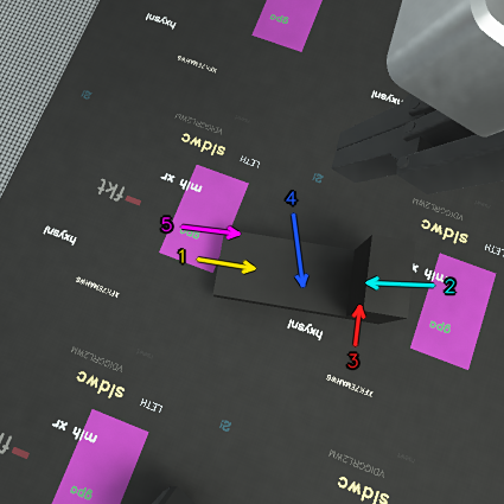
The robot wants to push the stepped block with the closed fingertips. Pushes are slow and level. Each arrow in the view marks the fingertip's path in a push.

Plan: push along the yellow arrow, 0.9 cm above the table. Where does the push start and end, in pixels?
From [198, 259] to [253, 268]

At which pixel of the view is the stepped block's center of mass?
[331, 278]

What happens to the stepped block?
It slides along with almost no turn.
